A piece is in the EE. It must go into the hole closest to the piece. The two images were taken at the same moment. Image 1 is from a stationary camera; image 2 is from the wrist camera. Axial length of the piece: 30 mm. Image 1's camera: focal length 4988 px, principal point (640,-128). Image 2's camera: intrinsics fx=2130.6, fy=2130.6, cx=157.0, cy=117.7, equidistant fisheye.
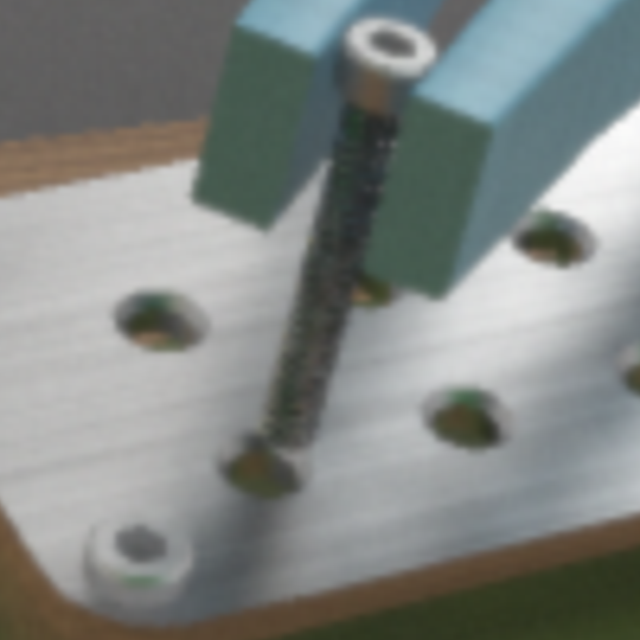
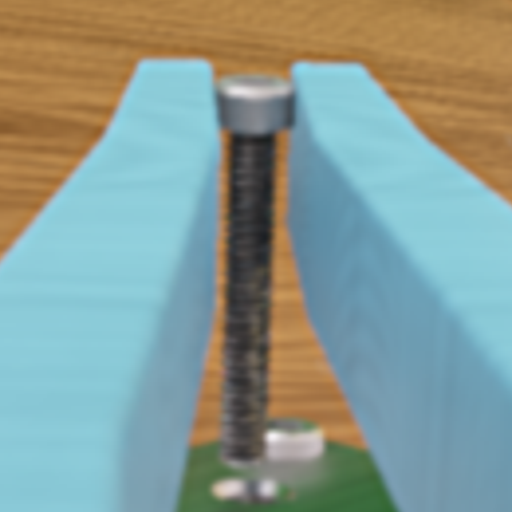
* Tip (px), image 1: (285,436)
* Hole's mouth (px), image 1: (264,464)
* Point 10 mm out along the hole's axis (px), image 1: (287,344)
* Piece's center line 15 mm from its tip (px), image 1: (337,243)
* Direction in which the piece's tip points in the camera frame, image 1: [-0.25, 0.86, 0.45]
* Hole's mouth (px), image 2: (253,491)
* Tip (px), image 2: (242,458)
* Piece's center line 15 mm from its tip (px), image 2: (248,274)
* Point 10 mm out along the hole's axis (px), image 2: (261,367)
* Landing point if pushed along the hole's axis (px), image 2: (240,491)
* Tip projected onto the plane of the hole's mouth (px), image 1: (279,468)

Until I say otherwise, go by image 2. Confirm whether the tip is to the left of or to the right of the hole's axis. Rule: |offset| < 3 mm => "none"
none

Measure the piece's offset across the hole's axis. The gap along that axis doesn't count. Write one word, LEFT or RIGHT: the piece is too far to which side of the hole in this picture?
LEFT

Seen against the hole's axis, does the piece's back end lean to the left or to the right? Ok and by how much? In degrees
1 degree left

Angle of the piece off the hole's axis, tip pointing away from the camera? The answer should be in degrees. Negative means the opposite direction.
6

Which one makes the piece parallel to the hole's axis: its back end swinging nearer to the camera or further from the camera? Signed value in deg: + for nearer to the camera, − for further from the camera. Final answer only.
-6

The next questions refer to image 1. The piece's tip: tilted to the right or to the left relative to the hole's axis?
Left
